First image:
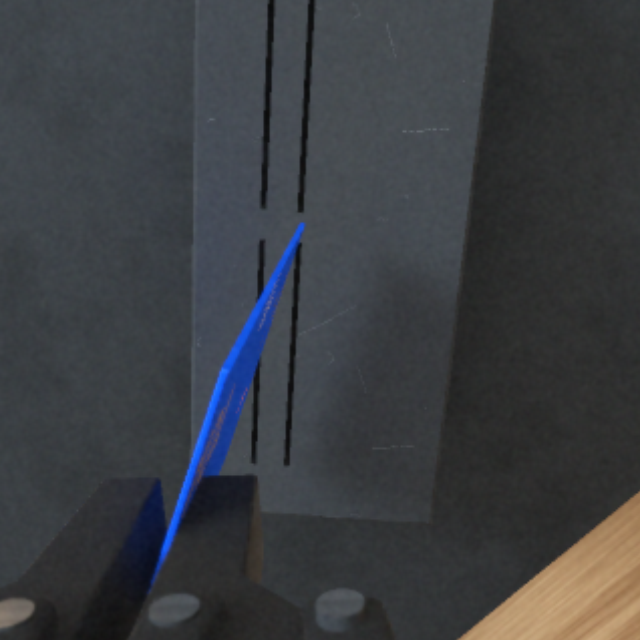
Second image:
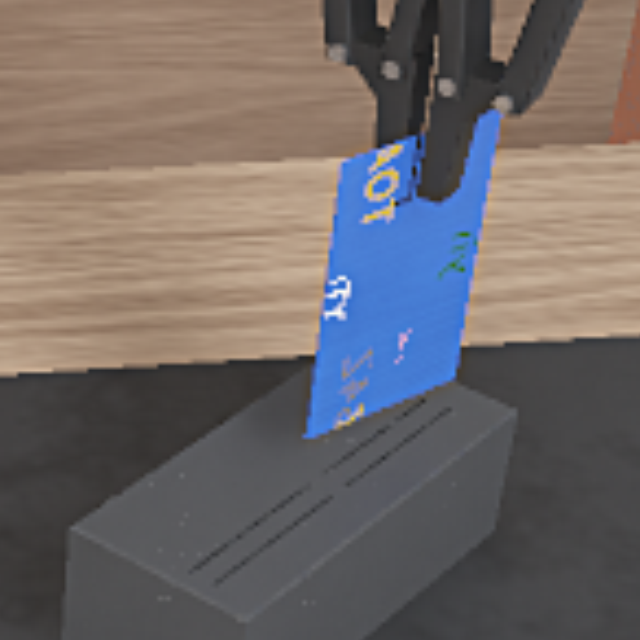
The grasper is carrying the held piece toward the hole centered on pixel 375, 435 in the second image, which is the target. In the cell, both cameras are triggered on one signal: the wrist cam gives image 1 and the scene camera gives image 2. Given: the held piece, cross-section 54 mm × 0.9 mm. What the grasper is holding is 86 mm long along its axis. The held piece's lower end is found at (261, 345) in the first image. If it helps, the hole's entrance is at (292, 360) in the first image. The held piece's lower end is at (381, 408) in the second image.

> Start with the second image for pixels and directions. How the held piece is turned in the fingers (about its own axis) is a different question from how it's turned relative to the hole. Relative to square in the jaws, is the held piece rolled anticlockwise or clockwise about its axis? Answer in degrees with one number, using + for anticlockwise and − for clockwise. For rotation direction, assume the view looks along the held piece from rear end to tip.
-22
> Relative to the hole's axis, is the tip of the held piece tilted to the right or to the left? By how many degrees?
0 deg
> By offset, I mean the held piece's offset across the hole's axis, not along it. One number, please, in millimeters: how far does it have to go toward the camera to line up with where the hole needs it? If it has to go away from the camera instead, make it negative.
-10 mm
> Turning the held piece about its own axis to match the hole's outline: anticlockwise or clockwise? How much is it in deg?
15 deg anticlockwise
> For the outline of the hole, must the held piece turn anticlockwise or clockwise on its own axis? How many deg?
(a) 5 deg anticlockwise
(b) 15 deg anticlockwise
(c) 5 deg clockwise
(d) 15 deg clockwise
b
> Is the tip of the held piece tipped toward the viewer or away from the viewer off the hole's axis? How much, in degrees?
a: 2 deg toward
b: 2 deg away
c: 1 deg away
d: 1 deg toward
b
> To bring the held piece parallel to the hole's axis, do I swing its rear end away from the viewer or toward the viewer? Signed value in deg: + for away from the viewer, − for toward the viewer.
2
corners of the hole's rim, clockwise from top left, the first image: (295, 247), (301, 247), (289, 462), (284, 462)
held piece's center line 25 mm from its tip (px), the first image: (242, 388)
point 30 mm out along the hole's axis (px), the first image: (277, 415)
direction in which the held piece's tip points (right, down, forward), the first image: [-0.02, -0.34, 0.94]
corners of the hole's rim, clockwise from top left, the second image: (321, 473), (423, 398), (427, 400), (325, 474)
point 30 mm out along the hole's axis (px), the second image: (390, 346)
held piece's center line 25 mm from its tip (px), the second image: (392, 333)
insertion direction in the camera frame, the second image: [-0.03, 0.80, 0.60]
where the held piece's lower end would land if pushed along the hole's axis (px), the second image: (373, 456)
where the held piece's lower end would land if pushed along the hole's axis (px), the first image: (270, 320)
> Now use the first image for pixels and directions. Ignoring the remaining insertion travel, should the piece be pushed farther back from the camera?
Yes.
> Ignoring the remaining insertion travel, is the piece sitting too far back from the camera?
No.
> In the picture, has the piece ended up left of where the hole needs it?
Yes
